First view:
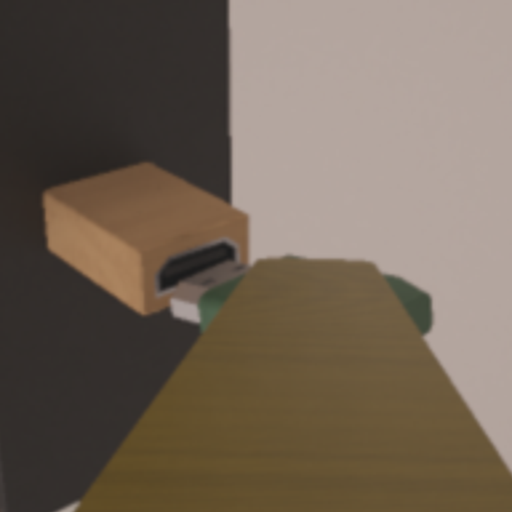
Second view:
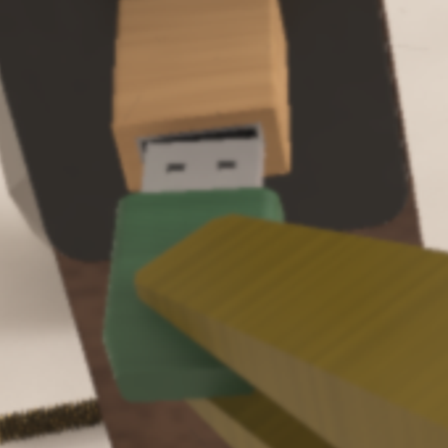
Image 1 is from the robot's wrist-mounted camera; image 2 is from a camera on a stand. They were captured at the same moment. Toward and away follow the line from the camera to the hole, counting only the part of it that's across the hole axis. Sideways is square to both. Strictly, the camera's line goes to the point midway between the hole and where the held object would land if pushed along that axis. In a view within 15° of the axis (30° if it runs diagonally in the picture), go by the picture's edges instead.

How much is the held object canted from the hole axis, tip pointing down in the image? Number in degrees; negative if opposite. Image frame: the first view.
+12

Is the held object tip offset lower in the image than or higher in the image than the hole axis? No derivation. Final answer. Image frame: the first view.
lower

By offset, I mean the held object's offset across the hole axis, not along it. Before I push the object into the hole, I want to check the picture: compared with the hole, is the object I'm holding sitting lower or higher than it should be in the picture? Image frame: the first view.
lower
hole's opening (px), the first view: (198, 264)
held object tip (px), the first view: (206, 284)
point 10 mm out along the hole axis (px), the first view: (239, 289)
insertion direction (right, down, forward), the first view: [-0.66, -0.32, 0.68]
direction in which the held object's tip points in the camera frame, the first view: [-0.73, -0.11, 0.67]
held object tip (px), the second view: (207, 152)
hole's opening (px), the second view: (202, 149)
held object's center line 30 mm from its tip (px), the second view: (188, 345)
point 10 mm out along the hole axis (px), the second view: (202, 198)
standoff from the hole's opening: 3 mm
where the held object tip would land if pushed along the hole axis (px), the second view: (207, 136)
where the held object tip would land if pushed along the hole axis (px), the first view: (193, 276)
